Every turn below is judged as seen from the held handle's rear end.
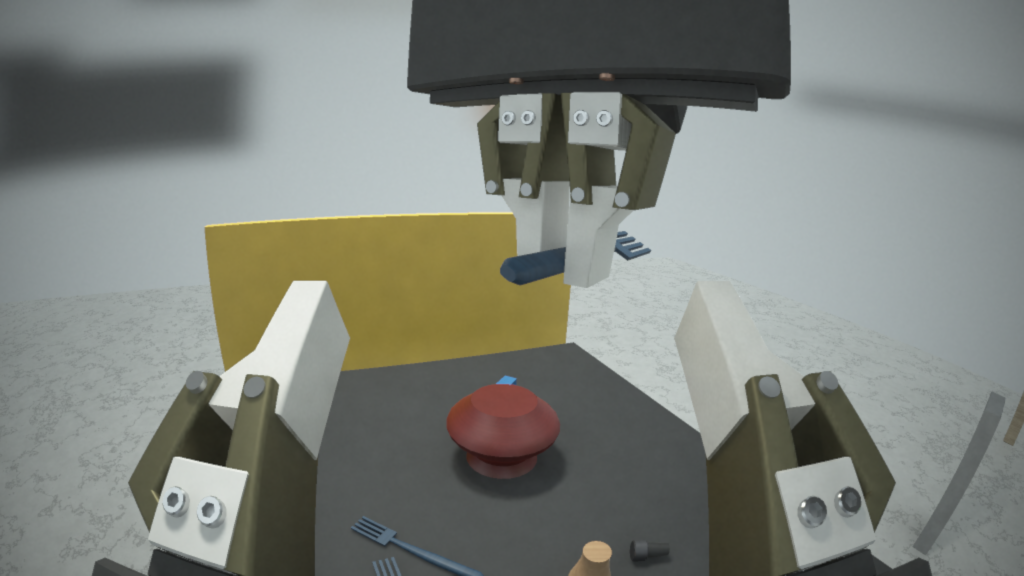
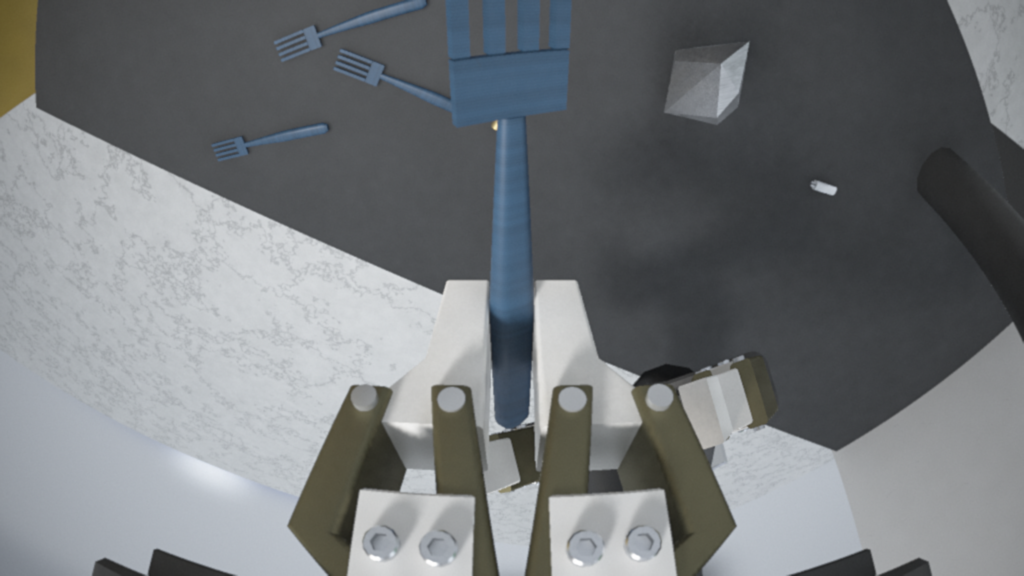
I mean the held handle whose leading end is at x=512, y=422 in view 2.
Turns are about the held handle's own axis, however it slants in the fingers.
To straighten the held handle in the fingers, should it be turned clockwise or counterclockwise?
clockwise
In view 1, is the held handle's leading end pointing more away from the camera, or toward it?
toward
